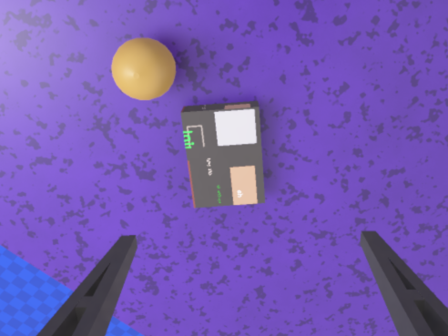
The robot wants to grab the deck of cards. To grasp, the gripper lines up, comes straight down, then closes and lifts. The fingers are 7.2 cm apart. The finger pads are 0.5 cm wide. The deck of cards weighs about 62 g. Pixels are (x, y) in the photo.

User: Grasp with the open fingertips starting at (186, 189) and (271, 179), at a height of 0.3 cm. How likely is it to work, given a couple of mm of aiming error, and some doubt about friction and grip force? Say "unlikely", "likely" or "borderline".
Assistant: likely
